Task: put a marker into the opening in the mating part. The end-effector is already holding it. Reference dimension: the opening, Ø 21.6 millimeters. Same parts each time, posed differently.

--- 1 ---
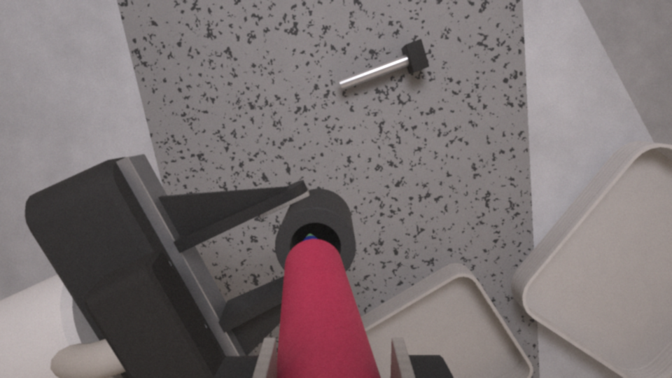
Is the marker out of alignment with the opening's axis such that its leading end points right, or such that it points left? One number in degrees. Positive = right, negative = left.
-5

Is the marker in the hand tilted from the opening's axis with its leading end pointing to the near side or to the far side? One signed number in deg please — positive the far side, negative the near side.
3

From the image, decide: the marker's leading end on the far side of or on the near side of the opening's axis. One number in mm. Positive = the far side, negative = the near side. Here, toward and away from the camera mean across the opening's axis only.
-8.0

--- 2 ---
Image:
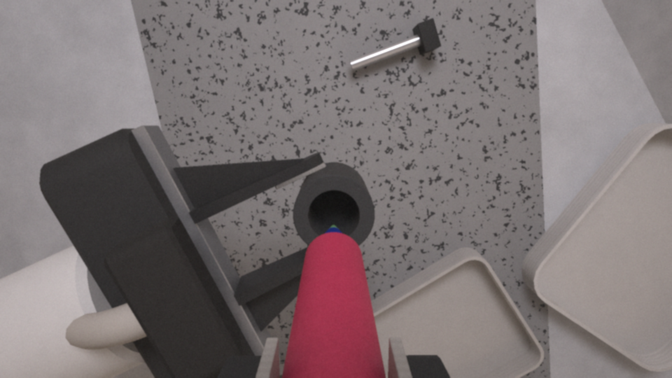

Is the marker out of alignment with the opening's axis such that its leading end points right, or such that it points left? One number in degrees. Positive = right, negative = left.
0

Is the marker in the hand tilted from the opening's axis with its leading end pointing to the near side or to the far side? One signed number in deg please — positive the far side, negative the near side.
0

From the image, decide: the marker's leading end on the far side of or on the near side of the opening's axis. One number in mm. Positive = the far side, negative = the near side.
2.0

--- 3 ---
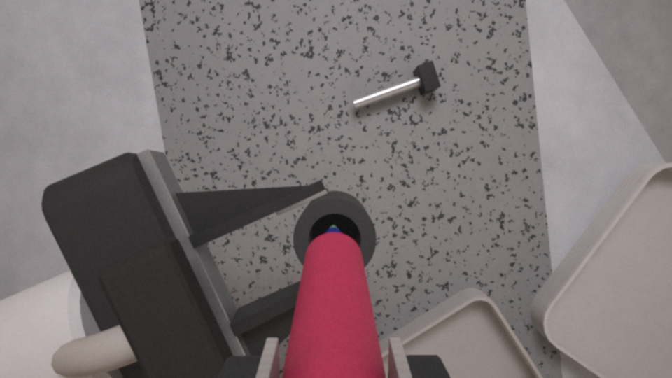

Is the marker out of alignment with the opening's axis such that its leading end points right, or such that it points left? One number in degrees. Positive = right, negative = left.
-1

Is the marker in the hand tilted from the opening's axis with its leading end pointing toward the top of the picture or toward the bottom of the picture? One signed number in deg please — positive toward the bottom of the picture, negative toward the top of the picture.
-7

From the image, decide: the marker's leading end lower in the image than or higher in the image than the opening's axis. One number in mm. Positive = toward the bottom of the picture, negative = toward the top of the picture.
-6.3

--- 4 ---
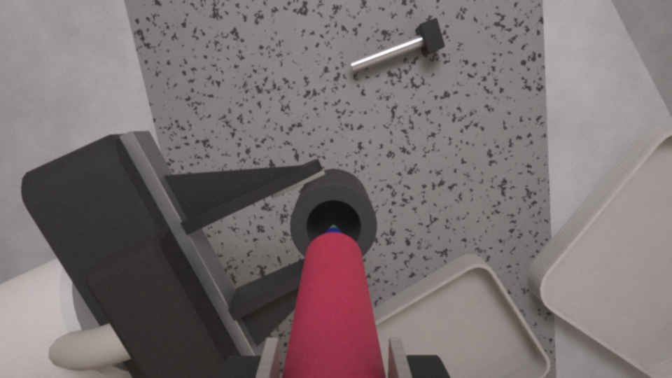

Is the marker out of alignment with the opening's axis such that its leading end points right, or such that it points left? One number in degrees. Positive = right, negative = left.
0

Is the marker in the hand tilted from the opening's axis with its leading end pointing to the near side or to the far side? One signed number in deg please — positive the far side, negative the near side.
0

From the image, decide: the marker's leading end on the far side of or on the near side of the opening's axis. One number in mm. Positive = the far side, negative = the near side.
0.0

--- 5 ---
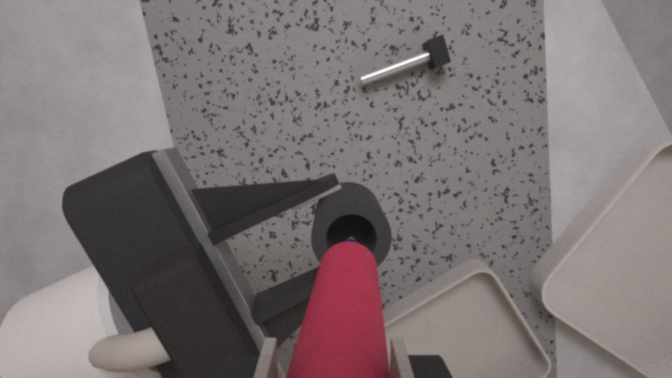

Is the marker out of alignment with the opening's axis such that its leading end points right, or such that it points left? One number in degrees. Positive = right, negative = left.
3

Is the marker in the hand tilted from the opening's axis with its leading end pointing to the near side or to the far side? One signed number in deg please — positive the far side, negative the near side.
4

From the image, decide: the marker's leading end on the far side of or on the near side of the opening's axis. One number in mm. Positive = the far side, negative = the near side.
-3.7

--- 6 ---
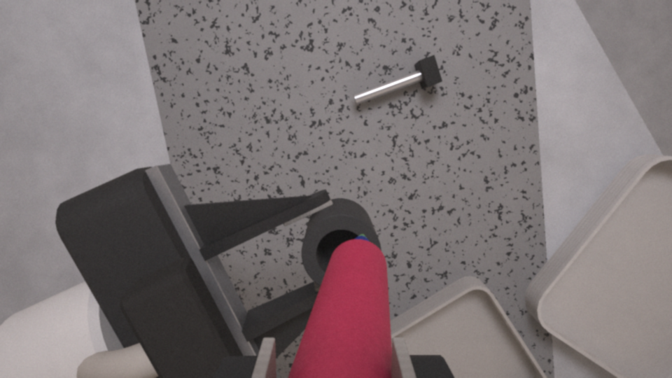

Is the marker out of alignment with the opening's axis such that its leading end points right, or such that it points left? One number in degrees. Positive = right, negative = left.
6

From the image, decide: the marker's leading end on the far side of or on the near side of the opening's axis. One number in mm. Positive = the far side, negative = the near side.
-9.9

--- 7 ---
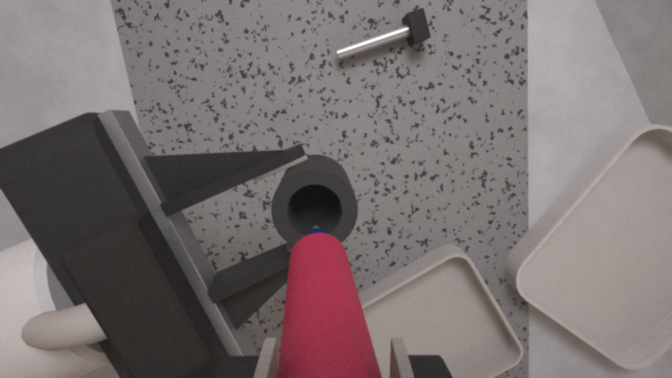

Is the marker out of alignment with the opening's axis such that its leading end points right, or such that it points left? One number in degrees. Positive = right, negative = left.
-2

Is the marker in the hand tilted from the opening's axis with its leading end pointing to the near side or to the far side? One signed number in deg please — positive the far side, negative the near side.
1

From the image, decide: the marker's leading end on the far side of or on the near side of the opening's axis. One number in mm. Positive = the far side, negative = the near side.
6.0

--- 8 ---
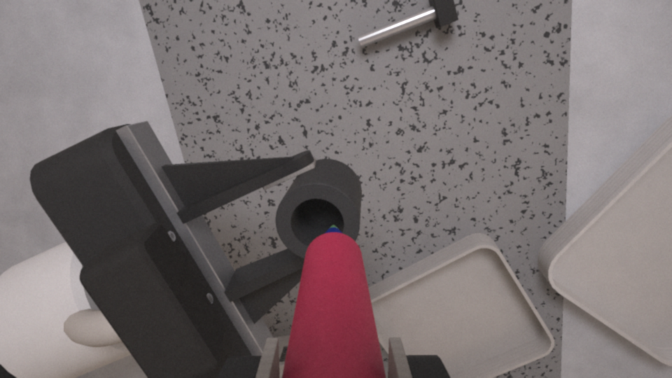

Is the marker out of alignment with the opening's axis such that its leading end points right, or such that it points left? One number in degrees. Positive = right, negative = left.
-3

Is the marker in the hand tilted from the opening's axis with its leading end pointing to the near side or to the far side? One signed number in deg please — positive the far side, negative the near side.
8

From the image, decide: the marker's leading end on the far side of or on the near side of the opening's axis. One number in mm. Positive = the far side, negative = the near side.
-2.1
